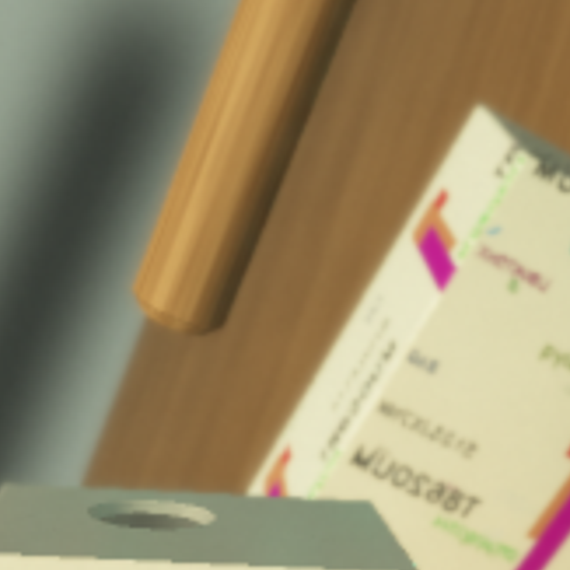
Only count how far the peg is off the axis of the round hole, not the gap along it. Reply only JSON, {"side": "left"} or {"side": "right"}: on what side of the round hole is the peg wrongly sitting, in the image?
{"side": "right"}
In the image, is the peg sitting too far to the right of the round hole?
Yes
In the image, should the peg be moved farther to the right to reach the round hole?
No
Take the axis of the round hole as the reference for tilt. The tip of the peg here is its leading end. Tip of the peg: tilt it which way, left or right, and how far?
19° to the right
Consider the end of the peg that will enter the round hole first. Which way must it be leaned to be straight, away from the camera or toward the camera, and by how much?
Toward the camera, 8°
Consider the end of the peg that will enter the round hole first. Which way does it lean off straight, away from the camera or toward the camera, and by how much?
Away from the camera, 8°
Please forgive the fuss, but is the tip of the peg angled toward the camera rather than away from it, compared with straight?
No
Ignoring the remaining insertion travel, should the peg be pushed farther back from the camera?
No.
